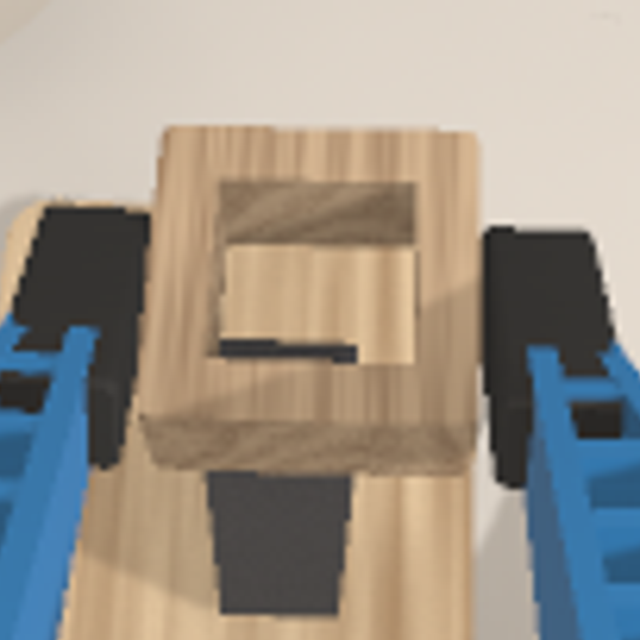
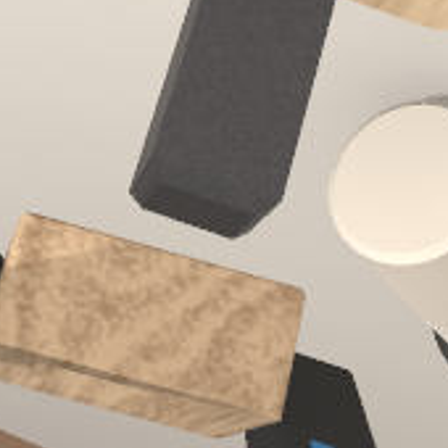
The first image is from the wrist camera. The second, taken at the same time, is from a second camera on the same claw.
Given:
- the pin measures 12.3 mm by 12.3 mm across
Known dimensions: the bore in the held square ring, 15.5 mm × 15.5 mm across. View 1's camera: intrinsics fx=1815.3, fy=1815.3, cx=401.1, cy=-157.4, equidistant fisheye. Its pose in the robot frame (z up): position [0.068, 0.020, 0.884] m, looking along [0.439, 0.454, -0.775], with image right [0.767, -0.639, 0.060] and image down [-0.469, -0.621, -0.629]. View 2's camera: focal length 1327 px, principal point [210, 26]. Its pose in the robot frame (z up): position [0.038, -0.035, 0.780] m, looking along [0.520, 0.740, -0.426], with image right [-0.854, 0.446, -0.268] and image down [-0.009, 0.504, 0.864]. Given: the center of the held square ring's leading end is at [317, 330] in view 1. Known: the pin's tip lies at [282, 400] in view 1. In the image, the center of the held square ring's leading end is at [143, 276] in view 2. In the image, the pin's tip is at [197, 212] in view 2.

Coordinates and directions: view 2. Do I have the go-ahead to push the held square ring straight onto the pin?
No. Tilt the held square ring's back end 3° left and 2° towards the camera, pivoting on its leading end. Move the held square ring 3.1 mm right and 3.4 mm towards the camera. Then slide it straight on.
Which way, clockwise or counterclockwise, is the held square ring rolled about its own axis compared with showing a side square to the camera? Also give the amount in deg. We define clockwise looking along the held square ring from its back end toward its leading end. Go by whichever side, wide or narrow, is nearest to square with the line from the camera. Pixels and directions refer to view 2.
Clockwise, 7°
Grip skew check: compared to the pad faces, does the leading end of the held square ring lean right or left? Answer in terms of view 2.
Left
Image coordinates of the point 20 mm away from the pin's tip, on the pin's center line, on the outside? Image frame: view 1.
[283, 301]
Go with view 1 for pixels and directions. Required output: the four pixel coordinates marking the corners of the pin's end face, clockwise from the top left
[231, 347], [339, 353], [335, 454], [224, 448]
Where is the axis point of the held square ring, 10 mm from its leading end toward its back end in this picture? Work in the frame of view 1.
[313, 274]
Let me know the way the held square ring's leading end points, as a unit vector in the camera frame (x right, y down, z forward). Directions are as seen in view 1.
[-0.01, 0.66, 0.76]
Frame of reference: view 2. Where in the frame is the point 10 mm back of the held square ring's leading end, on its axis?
[116, 384]
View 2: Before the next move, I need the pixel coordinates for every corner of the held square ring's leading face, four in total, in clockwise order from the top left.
[22, 209], [310, 290], [241, 330], [1, 264]
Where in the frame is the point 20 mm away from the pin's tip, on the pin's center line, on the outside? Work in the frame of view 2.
[133, 428]
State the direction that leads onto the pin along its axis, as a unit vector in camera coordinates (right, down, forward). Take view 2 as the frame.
[0.27, -0.86, 0.43]
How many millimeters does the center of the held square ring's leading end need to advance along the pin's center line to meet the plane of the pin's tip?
6.3 mm
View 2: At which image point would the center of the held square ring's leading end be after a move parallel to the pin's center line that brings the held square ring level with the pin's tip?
[162, 213]
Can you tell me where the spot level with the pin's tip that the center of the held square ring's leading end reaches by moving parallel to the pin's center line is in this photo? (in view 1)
[316, 360]
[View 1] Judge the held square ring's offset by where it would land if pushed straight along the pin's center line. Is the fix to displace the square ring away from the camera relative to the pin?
No
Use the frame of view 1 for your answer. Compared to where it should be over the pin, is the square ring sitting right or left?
right
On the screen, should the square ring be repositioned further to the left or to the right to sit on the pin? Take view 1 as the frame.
It should be repositioned further to the left.
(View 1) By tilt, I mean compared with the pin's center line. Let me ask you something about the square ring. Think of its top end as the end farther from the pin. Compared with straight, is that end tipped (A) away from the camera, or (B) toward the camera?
A
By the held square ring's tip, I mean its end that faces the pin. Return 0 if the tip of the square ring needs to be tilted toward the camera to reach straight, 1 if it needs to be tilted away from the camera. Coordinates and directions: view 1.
1
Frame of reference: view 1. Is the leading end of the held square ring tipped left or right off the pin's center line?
Right
